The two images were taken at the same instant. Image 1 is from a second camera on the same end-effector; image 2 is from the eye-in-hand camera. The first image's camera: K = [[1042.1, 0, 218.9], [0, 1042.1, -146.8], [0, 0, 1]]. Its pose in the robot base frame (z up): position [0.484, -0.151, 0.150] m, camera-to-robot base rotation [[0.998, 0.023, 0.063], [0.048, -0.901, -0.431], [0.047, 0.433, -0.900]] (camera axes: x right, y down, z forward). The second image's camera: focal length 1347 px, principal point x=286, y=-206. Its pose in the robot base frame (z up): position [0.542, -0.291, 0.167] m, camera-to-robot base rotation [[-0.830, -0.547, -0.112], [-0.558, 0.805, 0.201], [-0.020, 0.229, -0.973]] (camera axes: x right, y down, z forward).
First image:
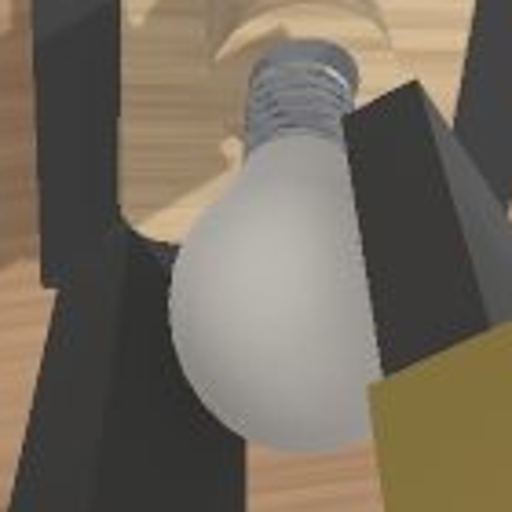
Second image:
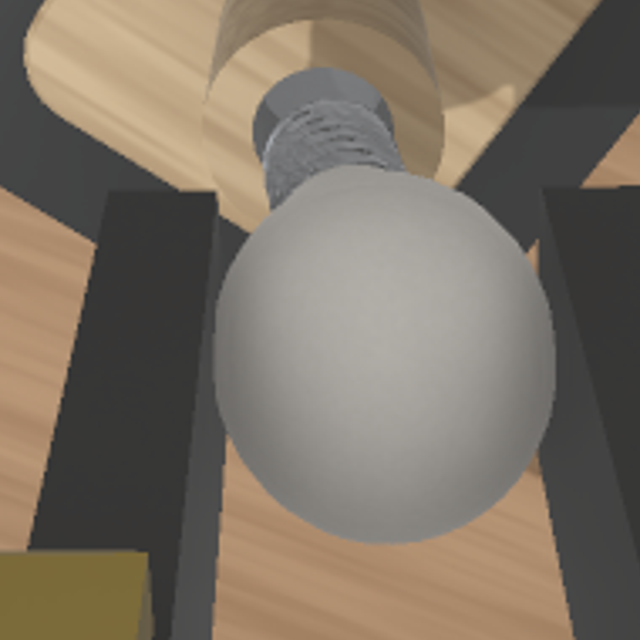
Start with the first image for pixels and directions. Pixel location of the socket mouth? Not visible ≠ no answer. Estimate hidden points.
x=304, y=83
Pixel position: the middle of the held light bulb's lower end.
x=300, y=98
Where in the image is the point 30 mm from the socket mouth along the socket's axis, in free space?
x=338, y=262
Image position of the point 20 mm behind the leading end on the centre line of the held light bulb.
x=300, y=221
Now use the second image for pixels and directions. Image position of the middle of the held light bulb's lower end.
x=329, y=158
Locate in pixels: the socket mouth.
x=323, y=133
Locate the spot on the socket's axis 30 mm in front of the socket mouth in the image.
x=325, y=307
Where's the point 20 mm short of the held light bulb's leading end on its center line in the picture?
x=361, y=272
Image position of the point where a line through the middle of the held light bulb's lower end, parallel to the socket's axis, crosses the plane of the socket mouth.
x=328, y=141
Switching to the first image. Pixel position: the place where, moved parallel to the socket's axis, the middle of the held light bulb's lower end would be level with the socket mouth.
x=296, y=80
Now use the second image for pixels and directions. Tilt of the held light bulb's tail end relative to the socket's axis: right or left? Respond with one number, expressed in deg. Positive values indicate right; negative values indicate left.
7
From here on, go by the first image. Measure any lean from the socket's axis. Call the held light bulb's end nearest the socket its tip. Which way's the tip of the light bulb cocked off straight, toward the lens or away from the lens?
Toward
